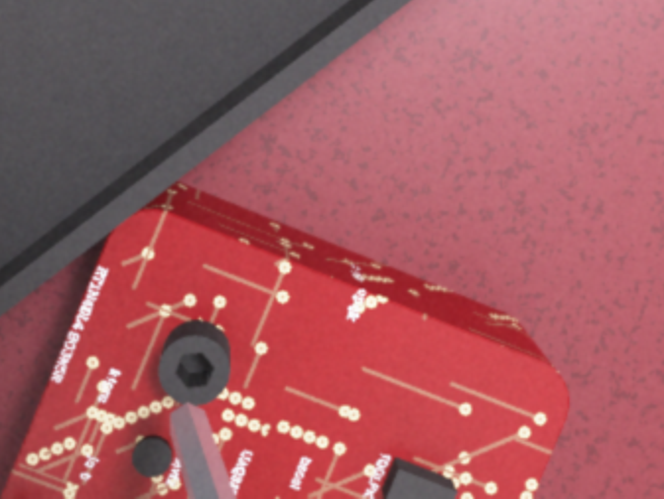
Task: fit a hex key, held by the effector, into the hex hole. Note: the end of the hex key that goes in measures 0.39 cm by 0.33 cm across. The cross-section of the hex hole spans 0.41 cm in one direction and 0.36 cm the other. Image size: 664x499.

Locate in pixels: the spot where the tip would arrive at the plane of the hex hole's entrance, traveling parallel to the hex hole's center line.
[192, 376]
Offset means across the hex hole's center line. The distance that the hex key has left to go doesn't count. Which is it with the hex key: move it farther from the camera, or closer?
Move it closer to the camera, 0.7 mm.
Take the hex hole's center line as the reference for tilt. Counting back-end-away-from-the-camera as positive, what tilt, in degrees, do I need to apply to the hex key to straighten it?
-2 degrees
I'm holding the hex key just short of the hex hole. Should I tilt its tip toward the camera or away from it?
Away from the camera.
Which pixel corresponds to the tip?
[186, 420]
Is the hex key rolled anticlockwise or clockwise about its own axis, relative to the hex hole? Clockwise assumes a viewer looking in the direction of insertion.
anticlockwise
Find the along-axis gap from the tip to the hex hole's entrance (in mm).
11.8 mm
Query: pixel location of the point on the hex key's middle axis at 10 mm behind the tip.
[203, 470]
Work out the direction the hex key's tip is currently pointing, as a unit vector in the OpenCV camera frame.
[-0.24, -0.11, 0.97]
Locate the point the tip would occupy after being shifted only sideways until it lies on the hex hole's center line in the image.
[189, 414]
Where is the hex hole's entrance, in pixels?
[194, 370]
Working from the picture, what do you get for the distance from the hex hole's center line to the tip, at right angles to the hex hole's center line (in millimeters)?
0.7 mm
